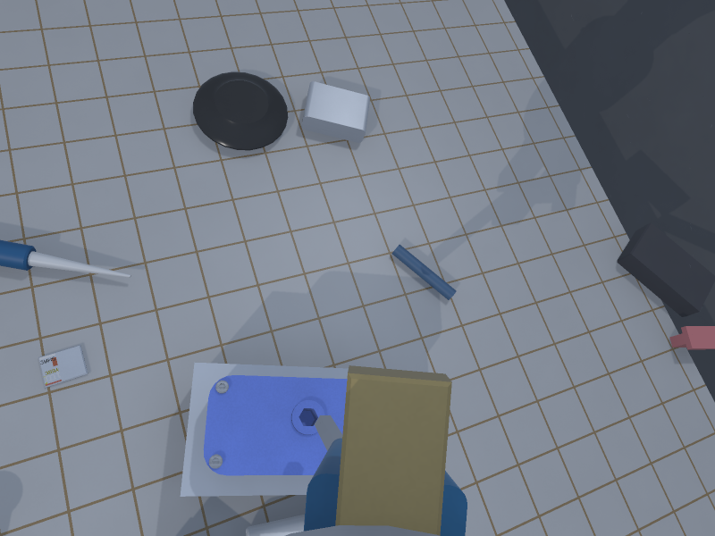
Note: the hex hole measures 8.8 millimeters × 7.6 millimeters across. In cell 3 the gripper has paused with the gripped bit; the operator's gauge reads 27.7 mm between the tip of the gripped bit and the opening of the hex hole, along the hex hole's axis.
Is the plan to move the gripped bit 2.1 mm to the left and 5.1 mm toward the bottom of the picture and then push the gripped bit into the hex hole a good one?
No. That move goes the wrong way. Tilt the gripped bit's back end 21 degrees toward the top of the picture, pivoting on its tip. Move the gripped bit 2.1 mm to the left and 5.1 mm toward the top of the picture. Then push it straight in.
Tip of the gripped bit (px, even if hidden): [324, 424]
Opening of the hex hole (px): [308, 417]
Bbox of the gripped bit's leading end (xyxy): [315, 416, 332, 432]
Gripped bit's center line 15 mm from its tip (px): [331, 436]
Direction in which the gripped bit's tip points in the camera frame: [-0.22, -0.01, 0.98]
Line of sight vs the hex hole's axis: 10 degrees
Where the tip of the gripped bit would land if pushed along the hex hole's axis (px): [313, 429]
